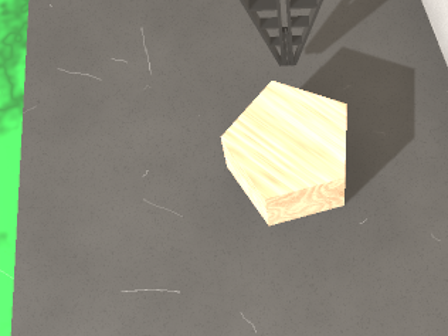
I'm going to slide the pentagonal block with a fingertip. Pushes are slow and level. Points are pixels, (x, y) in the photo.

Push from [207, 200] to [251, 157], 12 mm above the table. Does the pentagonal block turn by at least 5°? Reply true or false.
true
